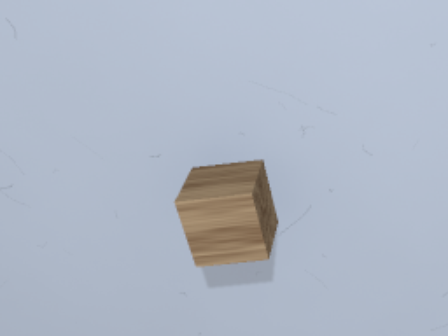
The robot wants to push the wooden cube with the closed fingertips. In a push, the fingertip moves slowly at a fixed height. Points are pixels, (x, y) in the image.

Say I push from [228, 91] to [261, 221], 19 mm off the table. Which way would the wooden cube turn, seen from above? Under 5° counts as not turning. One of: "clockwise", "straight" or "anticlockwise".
clockwise
